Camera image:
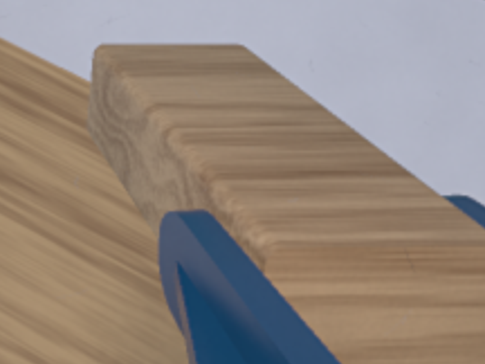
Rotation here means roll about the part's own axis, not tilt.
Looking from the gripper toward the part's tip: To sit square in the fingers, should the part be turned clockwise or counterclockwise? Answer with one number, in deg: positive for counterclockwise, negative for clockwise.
3.1
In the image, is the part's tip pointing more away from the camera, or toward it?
Away
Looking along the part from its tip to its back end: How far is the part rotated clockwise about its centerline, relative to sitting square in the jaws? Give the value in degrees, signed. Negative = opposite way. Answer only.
-3.1
